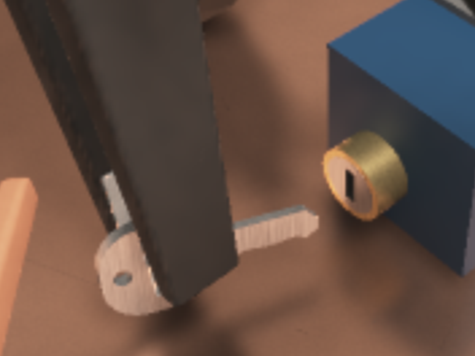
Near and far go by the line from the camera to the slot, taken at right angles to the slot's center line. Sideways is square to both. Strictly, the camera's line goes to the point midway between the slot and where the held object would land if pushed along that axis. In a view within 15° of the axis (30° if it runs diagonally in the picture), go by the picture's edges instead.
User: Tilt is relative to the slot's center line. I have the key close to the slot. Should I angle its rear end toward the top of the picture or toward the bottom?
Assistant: Bottom

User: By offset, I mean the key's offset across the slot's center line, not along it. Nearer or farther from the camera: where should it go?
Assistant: nearer

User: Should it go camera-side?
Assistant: Yes.

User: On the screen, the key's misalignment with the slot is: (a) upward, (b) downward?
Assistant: (b) downward

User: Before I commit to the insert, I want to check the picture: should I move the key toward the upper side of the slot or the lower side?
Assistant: Move it toward the upper side in the picture.

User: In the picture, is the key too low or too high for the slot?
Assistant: It's too low in the picture.

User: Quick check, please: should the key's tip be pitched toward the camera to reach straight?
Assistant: No

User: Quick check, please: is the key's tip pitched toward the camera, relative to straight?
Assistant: Yes
